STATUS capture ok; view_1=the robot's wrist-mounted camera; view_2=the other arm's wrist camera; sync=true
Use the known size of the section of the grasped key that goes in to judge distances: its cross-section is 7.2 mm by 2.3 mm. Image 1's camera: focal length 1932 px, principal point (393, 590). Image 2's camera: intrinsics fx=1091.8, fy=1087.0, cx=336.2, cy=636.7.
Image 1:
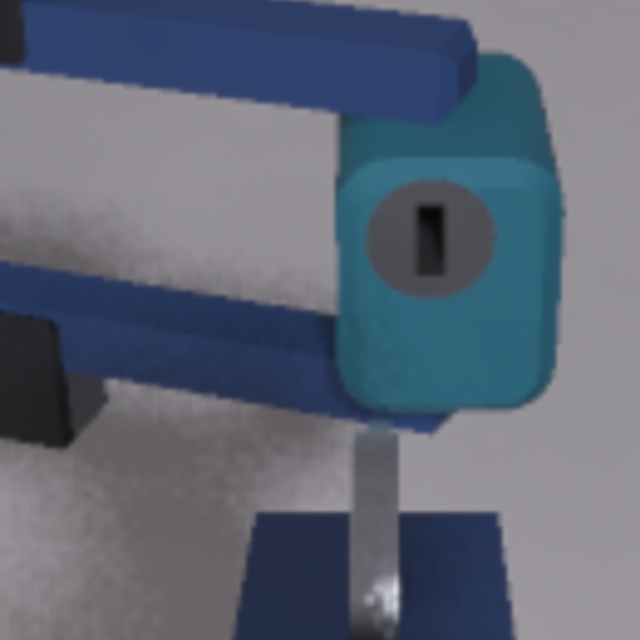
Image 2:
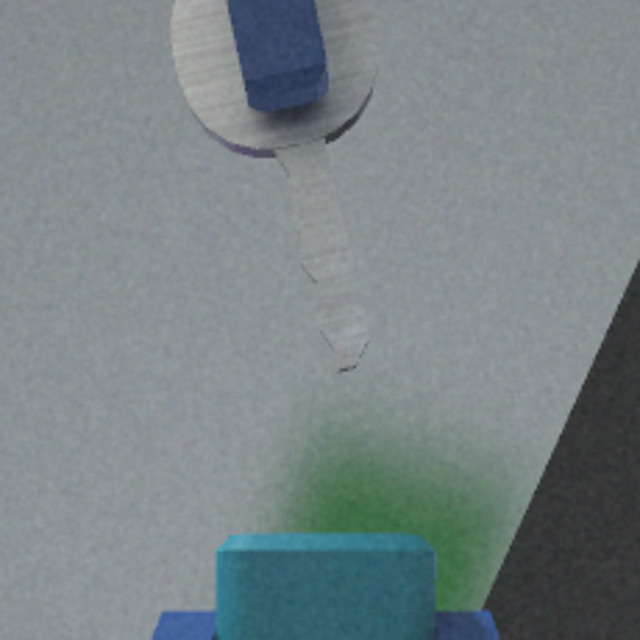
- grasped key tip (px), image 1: (380, 432)
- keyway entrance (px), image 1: (430, 240)
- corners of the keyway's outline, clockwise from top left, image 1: (416, 204), (445, 204), (444, 275), (416, 275)
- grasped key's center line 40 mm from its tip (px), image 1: (376, 599)
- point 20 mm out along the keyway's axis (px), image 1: (437, 335)
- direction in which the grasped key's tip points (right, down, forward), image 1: [0.00, -0.39, 0.92]
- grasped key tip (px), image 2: (346, 369)
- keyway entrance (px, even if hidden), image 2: (276, 535)
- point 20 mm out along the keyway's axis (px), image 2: (275, 387)
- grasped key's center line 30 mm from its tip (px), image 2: (295, 138)
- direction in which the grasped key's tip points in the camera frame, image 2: [0.22, 0.97, 0.08]
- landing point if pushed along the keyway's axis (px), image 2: (346, 534)
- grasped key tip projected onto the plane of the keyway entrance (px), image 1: (377, 324)

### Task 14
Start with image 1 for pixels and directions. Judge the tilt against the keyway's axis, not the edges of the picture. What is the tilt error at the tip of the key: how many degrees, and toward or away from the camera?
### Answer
13° away from the camera

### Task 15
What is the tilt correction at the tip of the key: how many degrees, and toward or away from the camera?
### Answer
13° toward the camera

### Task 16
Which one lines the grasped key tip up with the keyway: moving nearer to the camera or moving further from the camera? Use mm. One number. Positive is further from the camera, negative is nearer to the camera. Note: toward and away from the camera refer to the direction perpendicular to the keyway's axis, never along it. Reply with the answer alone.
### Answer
-9.3
